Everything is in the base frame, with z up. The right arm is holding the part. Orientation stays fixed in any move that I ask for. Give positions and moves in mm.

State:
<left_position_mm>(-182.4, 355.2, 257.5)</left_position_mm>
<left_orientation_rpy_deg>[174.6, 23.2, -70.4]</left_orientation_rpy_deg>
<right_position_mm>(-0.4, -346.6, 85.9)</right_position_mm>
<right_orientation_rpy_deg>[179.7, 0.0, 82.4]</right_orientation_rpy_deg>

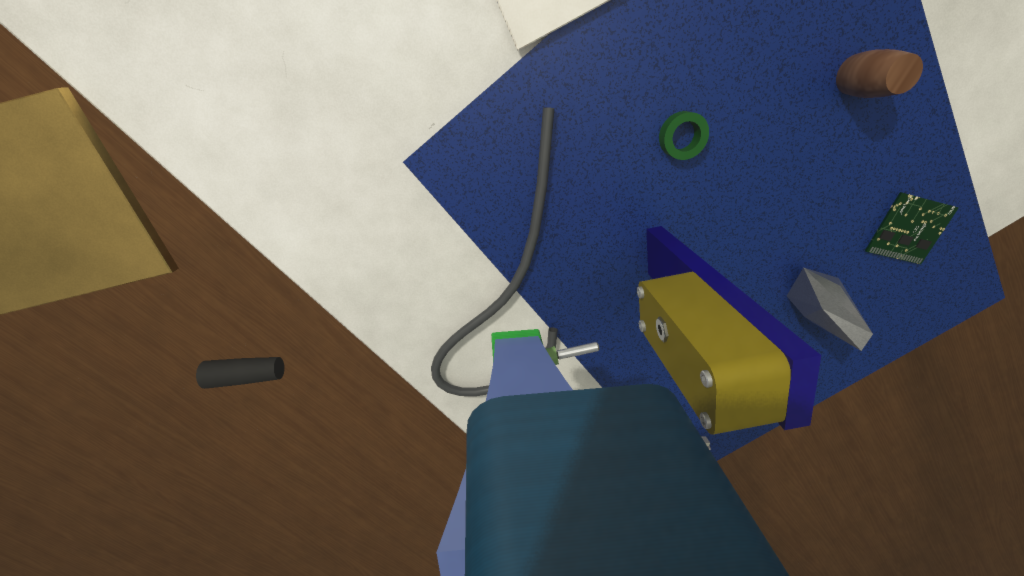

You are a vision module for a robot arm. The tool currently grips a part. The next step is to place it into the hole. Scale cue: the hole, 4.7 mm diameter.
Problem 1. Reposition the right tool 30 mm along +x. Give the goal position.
(29.6, -346.6, 85.9)
